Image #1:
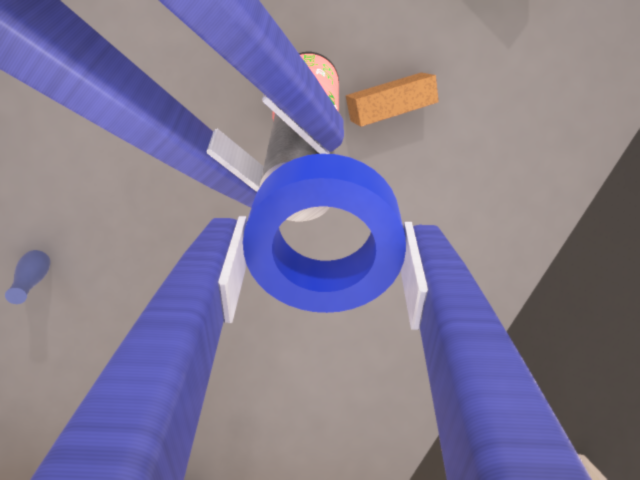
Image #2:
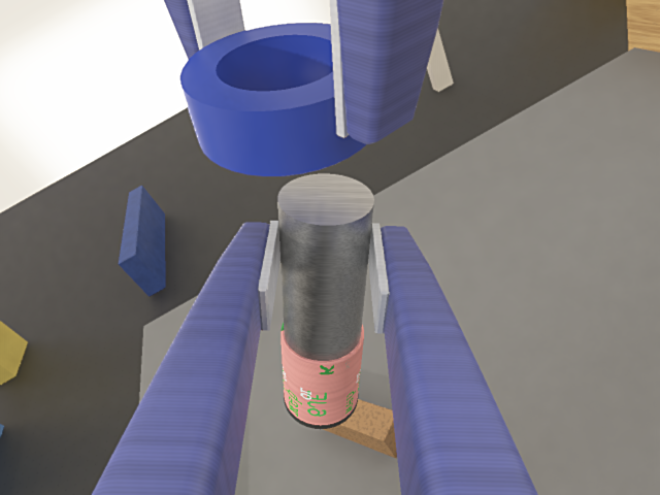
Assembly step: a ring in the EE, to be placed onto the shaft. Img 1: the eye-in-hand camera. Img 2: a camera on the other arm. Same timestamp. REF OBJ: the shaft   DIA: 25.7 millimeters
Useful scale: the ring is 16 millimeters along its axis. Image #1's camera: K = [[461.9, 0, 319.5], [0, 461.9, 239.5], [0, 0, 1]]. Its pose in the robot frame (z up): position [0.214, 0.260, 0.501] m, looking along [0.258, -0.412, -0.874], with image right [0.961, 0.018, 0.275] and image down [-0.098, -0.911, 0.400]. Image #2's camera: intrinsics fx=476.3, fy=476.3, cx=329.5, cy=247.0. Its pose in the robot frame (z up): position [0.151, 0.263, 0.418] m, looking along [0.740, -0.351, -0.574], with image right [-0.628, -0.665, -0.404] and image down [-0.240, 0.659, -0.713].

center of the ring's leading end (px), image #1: [325, 222]
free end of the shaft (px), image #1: [297, 192]
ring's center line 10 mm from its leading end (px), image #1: [324, 240]
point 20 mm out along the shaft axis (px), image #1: [292, 232]
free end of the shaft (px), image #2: [326, 197]
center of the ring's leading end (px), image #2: [289, 122]
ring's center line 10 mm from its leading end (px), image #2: [283, 84]
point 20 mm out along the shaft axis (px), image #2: [327, 126]
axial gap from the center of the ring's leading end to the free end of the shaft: 18.9 mm
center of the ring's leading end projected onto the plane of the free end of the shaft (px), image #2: [291, 188]
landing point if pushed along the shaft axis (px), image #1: [326, 185]
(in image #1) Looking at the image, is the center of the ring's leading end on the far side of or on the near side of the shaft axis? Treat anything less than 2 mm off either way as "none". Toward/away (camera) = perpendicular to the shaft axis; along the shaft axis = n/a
near side
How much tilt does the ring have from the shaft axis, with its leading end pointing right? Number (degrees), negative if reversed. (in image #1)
1
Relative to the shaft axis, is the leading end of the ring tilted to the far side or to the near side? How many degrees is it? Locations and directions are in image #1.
9° to the far side
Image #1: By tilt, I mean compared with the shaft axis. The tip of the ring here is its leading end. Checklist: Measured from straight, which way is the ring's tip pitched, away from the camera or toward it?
The tip is pitched 9° away from the camera.
